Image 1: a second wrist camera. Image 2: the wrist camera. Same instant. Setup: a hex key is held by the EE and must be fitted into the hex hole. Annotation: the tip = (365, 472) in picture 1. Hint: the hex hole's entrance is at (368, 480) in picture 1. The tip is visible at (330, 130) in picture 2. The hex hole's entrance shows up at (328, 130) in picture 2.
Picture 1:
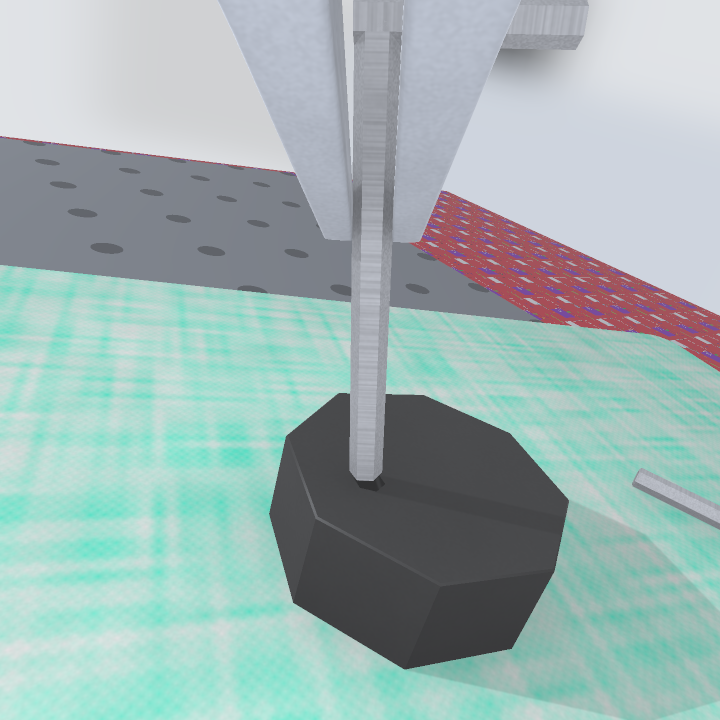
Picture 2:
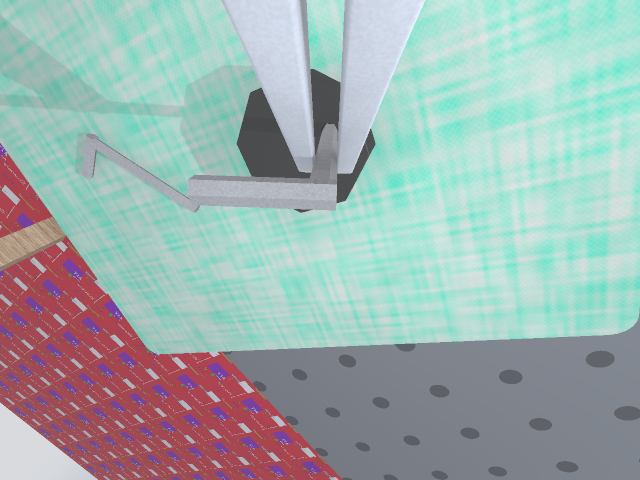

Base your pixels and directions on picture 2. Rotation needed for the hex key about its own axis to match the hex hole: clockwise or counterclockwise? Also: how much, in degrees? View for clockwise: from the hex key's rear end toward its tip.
0°
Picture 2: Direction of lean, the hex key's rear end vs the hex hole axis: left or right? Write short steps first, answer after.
Tip at (330, 130)
50 mm back along its center line: (326, 157)
If it were straight, that would be at (293, 157)
The difference has a component of 31.6 px right
At about 2.93 px/mm, that's 31.6 / 2.93 = 10.8 mm
Its rear end leans asin(10.8 / 50) = 12° that way, so its tip points left
Answer: right
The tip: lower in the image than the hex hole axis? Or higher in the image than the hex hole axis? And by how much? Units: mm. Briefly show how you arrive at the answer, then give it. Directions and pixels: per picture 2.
Tip at (330, 130), hex hole at (328, 130)
Gap along the axis ≈ 2.1 mm
Pushed straight in, it lands at (331, 129)
Its miss has a component of 1.0 px up in the image
Scale that way ≈ 2.22 px/mm
Offset = 1.0 / 2.22 = 0.5 mm
Answer: higher, 0.5 mm
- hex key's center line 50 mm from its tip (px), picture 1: (371, 247)
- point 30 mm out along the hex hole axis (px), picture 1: (405, 362)
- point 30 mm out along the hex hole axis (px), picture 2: (309, 144)
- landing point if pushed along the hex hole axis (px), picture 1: (363, 480)
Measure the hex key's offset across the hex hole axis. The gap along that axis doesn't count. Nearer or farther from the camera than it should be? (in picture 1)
nearer
